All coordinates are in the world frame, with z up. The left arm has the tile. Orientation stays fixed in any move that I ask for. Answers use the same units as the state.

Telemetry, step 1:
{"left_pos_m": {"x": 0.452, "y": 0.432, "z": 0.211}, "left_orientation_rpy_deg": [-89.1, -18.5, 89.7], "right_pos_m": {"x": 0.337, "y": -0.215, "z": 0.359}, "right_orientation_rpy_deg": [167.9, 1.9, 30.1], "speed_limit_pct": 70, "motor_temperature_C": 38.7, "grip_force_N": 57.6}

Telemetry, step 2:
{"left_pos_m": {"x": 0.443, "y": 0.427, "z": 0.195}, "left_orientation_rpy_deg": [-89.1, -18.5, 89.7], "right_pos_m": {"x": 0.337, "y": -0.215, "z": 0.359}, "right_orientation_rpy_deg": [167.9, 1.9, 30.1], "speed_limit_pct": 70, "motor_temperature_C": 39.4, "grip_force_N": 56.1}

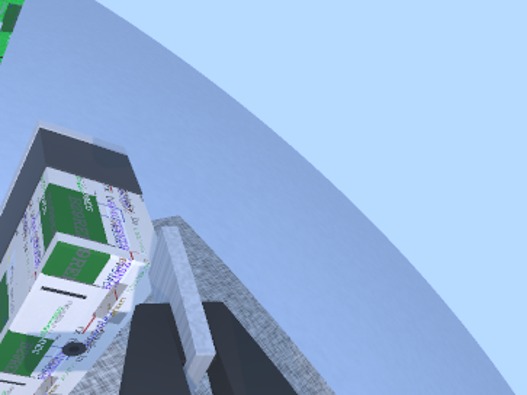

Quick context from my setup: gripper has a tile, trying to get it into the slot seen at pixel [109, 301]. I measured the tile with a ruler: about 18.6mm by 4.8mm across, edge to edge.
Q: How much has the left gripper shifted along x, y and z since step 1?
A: {"x": -0.009, "y": -0.005, "z": -0.016}

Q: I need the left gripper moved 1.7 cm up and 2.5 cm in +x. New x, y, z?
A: {"x": 0.468, "y": 0.427, "z": 0.212}
